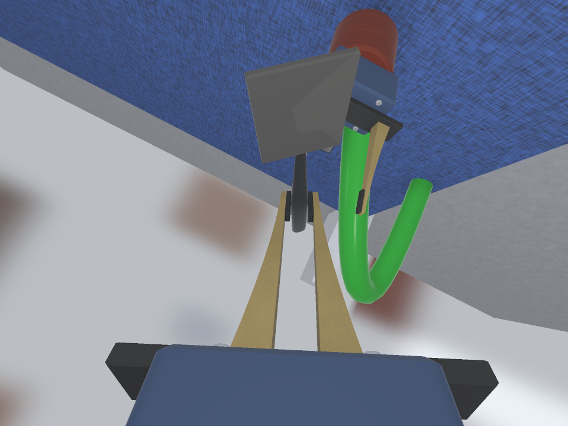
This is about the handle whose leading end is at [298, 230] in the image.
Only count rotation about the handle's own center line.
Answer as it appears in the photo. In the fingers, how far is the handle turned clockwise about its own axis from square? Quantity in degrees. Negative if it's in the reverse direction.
-17
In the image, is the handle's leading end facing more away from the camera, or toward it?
away
